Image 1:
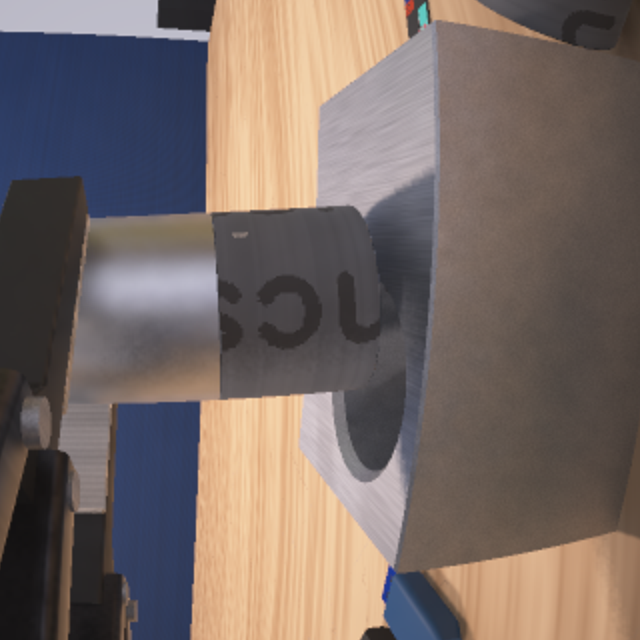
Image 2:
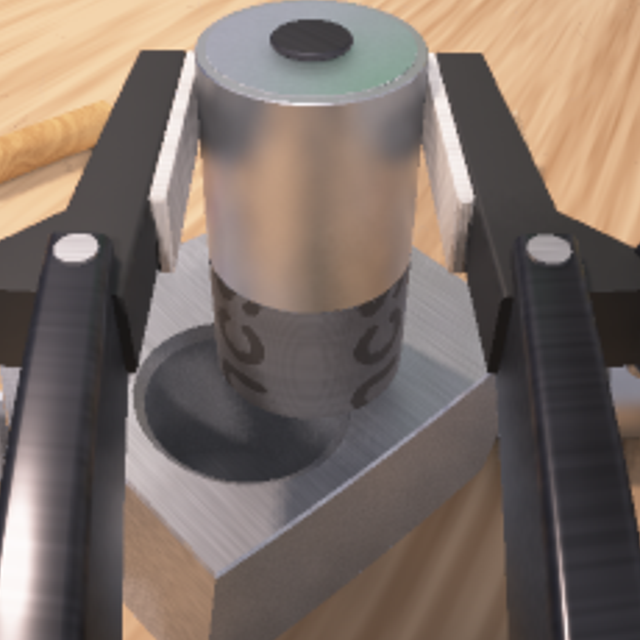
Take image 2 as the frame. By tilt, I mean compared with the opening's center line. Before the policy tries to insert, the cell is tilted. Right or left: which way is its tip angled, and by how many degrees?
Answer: Right, 7 degrees
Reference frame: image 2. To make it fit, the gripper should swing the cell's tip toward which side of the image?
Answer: Left
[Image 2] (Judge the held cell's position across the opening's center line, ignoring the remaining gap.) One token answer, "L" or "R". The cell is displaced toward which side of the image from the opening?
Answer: R
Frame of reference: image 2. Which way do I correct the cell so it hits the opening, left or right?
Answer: left
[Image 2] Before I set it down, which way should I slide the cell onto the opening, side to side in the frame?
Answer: Left
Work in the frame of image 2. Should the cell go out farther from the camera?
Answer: No
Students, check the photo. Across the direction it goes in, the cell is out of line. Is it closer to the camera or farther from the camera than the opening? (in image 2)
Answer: Farther
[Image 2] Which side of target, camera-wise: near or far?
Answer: Far.
